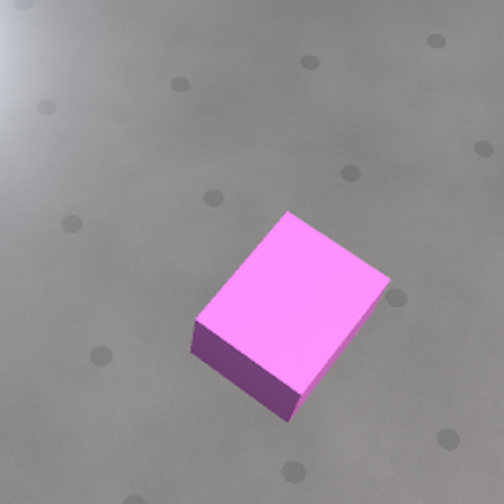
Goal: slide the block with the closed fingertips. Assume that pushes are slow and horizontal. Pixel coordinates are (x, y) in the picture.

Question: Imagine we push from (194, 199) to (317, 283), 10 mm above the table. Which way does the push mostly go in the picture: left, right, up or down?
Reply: right

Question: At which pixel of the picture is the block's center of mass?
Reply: (287, 316)

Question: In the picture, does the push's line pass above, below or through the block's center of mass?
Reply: Above it

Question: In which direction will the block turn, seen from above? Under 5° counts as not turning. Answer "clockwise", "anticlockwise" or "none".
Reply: clockwise
